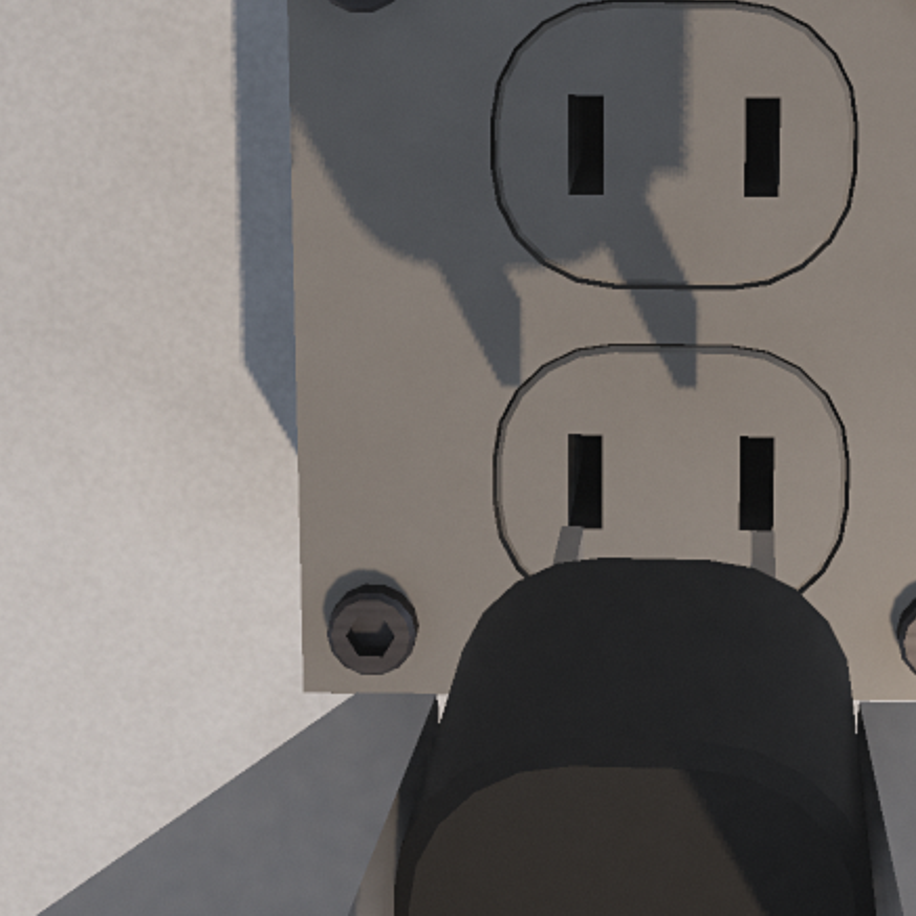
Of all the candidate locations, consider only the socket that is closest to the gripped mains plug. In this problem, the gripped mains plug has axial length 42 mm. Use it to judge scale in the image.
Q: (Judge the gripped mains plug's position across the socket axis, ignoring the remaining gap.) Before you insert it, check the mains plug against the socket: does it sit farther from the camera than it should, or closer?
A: Farther
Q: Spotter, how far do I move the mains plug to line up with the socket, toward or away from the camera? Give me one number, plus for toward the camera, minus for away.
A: +0.9 mm
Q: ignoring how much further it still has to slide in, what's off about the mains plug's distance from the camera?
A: it's too far
